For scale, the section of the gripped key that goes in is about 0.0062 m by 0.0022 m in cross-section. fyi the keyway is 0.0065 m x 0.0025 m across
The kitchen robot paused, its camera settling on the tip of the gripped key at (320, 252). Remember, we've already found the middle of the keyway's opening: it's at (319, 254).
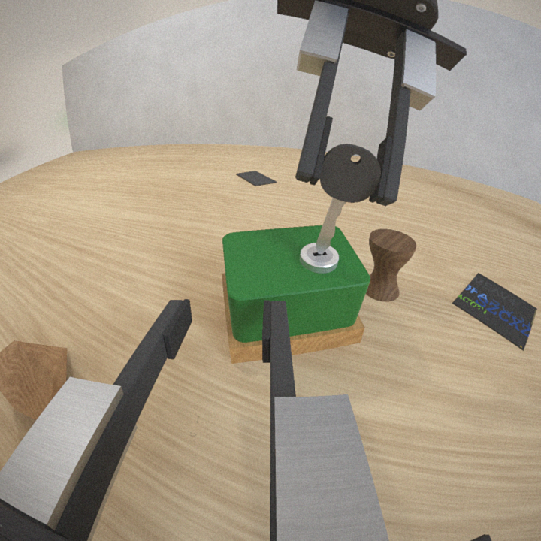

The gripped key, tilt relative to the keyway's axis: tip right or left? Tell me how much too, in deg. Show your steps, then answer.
Tip at (320, 252)
50 mm back along its center line: (358, 149)
If it were straight, that would be at (335, 144)
The difference has a component of 23.4 px right
At about 2.74 px/mm, that's 23.4 / 2.74 = 8.5 mm
Its tail end leans asin(8.5 / 50) = 10° that way, so its tip points left
So: Left, 10 deg
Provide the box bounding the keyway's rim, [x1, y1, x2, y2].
[312, 251, 327, 256]
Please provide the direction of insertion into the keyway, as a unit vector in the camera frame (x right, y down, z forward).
[-0.02, 0.75, 0.66]
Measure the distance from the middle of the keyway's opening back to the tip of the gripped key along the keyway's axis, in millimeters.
1.5 mm
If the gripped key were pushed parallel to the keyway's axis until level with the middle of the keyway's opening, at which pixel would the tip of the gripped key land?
(319, 255)
